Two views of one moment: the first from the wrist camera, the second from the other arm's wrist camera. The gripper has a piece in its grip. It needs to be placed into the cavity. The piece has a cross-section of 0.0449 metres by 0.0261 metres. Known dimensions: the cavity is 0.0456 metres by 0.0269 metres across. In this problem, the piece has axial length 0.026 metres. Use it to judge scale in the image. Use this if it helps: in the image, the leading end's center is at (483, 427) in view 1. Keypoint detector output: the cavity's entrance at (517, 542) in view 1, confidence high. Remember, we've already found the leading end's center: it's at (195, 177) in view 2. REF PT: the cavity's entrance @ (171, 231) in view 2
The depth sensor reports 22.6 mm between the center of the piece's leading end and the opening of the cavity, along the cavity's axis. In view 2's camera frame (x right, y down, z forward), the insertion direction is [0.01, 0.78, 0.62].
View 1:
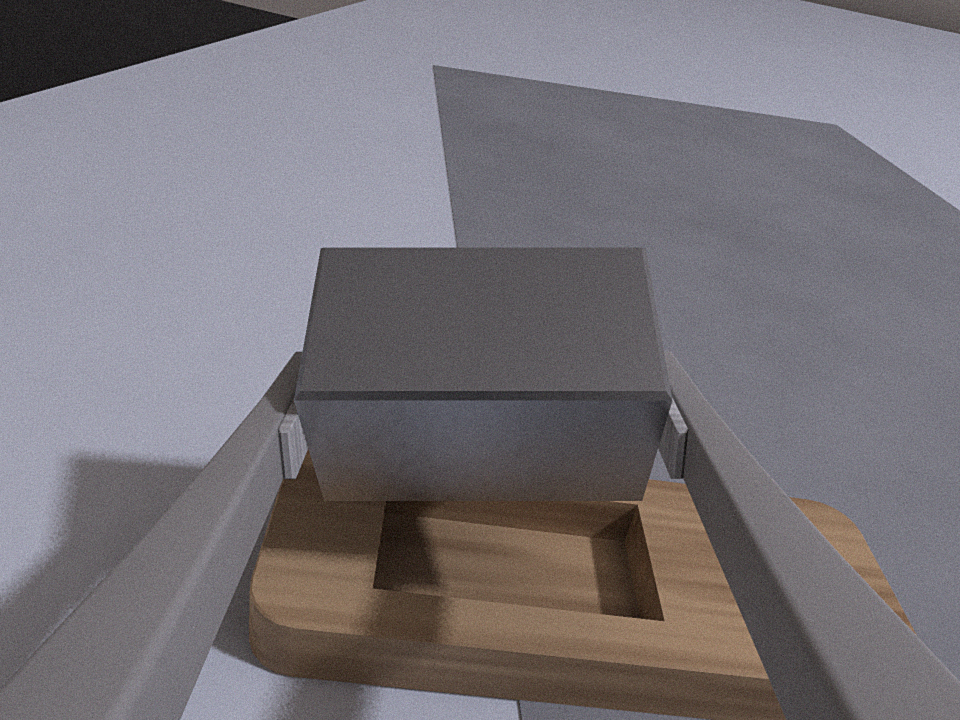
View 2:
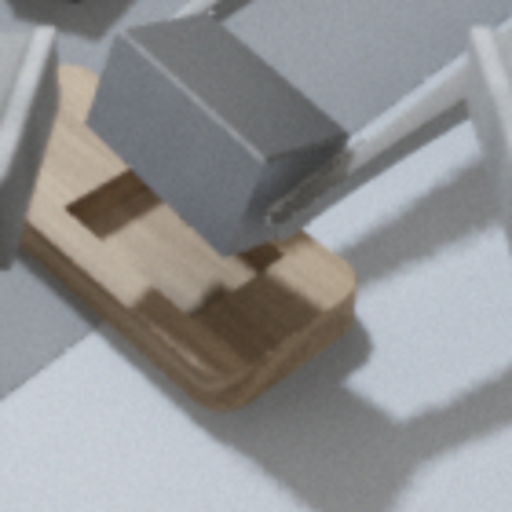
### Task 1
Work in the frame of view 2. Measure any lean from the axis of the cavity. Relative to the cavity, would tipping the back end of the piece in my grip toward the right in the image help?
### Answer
No
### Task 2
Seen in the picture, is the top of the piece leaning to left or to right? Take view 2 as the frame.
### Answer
right
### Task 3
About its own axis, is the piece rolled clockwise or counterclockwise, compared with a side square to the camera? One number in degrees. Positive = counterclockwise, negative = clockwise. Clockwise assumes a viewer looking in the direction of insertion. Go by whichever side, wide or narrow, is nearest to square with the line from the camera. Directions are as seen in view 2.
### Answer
-34
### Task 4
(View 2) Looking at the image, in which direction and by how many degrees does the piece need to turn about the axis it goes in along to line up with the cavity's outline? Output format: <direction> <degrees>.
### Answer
clockwise 2
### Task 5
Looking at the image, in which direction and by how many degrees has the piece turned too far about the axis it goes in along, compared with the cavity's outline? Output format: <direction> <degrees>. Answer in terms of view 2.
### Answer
counterclockwise 2
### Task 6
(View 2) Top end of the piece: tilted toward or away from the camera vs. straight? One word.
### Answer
away
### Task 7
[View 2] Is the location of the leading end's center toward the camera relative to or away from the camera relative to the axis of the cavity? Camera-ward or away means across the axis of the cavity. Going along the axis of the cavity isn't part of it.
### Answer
toward
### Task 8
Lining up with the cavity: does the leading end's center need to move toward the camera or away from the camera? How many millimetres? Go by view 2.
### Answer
away, 7.6 mm
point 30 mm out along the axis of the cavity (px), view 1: (554, 396)
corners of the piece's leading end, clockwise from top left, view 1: (348, 364), (617, 364), (634, 498), (331, 498)
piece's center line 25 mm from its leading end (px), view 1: (483, 317)
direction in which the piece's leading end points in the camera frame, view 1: [0.00, 0.62, 0.78]
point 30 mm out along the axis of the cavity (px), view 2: (164, 128)
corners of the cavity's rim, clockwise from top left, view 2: (61, 207), (153, 153), (285, 255), (191, 318)
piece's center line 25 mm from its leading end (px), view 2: (233, 82)
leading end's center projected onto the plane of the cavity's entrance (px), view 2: (199, 253)
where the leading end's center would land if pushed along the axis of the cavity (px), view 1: (461, 535)
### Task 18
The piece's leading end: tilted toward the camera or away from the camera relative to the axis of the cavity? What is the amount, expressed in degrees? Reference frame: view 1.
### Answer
away, 20 deg
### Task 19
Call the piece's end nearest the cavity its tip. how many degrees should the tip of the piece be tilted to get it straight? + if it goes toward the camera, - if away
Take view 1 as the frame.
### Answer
+20°
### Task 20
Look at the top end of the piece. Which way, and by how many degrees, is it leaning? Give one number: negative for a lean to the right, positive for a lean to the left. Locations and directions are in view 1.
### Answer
+6°
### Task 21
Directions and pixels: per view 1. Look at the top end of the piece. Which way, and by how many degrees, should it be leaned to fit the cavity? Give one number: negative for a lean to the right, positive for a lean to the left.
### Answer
-6°
